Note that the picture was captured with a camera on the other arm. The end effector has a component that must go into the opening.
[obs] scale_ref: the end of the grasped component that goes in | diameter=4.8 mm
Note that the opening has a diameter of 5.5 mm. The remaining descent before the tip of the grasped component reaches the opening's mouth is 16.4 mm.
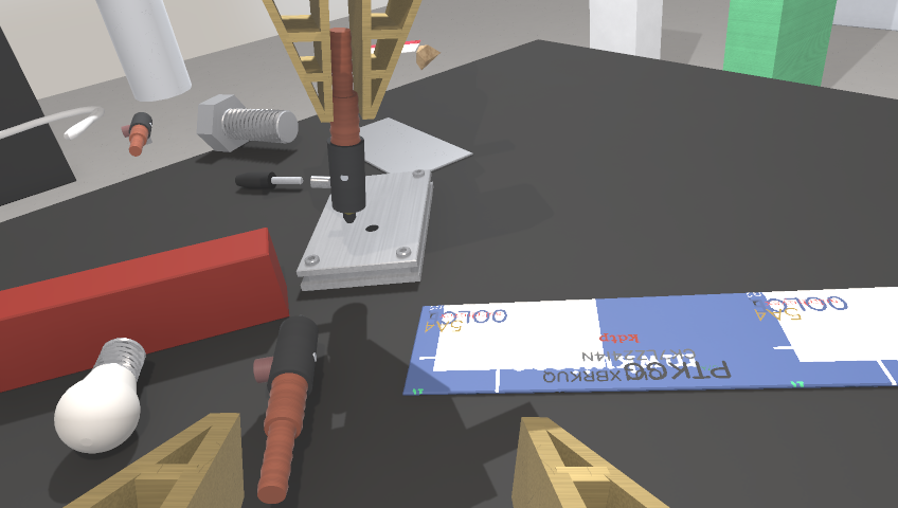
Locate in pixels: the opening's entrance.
[372, 228]
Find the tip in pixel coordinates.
[349, 221]
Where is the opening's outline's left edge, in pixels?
[365, 229]
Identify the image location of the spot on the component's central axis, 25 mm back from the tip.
[346, 161]
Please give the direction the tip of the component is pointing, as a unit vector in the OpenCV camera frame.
[-0.04, 0.84, 0.54]
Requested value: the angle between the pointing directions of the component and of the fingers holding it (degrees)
0
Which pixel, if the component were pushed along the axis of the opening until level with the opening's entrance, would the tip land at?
[358, 257]
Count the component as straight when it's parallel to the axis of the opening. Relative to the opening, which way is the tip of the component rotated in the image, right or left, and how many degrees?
Left, 9 degrees
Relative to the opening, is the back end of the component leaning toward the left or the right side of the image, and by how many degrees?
Toward the right side, 9 degrees
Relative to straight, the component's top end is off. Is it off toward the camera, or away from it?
toward
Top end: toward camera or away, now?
toward
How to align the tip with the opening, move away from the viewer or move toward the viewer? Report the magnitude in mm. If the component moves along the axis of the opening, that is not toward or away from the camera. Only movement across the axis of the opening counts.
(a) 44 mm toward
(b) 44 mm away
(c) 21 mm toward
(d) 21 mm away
d
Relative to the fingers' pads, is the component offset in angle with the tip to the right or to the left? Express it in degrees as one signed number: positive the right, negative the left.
0
